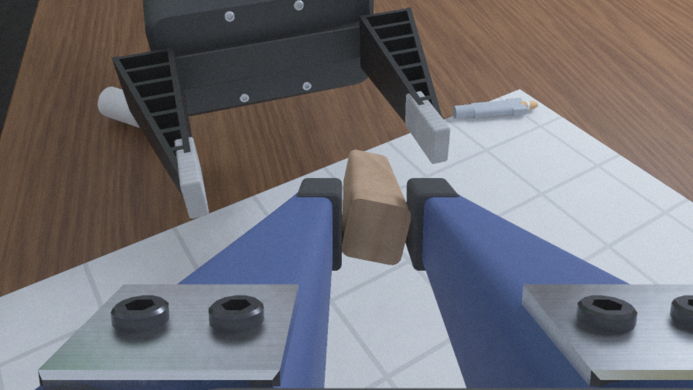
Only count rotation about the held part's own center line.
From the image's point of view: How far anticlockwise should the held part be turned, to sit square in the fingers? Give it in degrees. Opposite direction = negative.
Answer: 12
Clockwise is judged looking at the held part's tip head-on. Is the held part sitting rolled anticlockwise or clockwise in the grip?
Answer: anticlockwise
